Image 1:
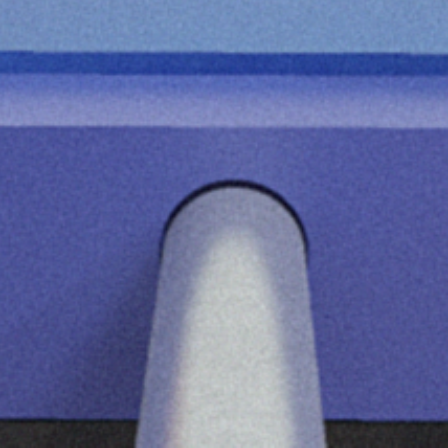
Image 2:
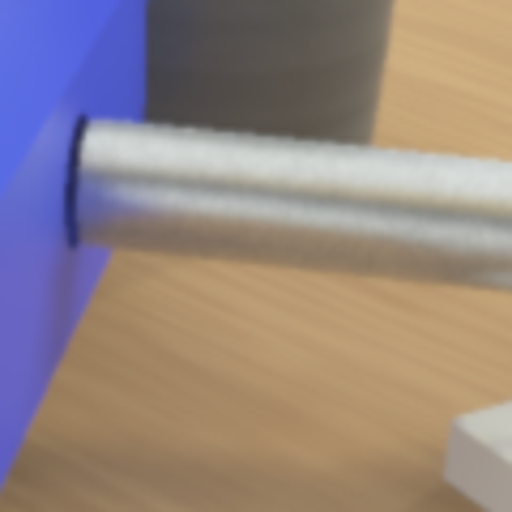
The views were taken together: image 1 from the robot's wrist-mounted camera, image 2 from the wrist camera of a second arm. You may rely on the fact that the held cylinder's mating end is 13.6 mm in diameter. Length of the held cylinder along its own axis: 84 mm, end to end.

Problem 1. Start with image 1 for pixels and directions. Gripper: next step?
It's lined up and straight, so push it straight in.
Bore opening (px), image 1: [233, 252]
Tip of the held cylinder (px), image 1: [233, 256]
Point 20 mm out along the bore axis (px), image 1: [232, 336]
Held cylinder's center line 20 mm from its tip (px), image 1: [232, 342]
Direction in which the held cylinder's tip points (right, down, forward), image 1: [-0.01, -0.10, 1.00]
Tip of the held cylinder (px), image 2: [89, 183]
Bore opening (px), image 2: [78, 182]
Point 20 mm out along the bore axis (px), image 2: [253, 201]
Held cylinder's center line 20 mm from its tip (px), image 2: [265, 202]
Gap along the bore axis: 1.3 mm
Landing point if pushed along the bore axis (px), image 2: [78, 182]
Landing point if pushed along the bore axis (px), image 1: [233, 251]
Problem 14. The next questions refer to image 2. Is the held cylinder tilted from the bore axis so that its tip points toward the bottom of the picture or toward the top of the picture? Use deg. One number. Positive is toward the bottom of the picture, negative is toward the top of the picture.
0.1
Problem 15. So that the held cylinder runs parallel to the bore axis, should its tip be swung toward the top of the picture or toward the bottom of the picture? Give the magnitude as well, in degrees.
Up, 0.1°
